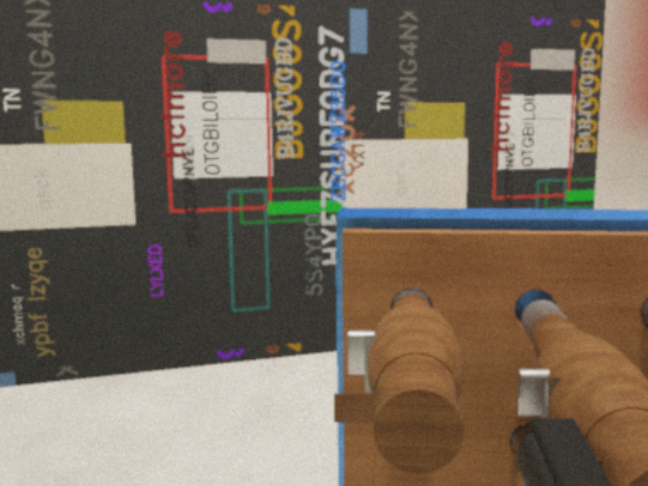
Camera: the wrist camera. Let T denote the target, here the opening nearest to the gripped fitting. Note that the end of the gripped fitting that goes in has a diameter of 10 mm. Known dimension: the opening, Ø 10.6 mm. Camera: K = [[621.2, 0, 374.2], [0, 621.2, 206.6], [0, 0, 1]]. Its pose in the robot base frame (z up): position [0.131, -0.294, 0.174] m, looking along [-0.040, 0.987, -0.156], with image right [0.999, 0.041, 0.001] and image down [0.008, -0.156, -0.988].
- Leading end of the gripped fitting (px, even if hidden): (539, 316)
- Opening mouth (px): (535, 310)
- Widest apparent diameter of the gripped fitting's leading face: 33 px
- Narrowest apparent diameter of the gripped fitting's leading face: 30 px
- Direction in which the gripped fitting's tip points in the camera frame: [0.00, -0.22, 0.98]
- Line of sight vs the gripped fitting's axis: 27 degrees
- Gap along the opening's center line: 4.4 mm
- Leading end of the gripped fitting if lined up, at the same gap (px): (539, 315)
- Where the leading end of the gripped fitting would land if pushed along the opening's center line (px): (535, 310)
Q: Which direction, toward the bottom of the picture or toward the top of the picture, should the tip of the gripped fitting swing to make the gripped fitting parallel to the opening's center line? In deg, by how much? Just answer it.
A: Down, 4 degrees
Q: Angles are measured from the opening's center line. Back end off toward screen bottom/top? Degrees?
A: Toward screen bottom, 4°
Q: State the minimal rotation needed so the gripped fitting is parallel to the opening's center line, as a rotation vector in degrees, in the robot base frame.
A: [-4, 0, -2]
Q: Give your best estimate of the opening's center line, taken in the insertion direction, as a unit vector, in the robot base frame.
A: [0.00, 1.00, 0.00]
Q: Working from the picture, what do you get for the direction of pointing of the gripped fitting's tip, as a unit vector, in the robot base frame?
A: [-0.04, 1.00, 0.06]
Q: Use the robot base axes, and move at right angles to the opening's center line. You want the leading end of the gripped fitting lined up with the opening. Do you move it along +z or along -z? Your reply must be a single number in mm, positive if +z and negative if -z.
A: 0.1
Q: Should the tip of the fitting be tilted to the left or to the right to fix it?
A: The tip should be tilted to the right.
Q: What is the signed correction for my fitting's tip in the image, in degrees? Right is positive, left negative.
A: 2°
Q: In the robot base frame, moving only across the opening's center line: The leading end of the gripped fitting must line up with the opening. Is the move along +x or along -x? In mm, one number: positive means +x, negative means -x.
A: 0.0
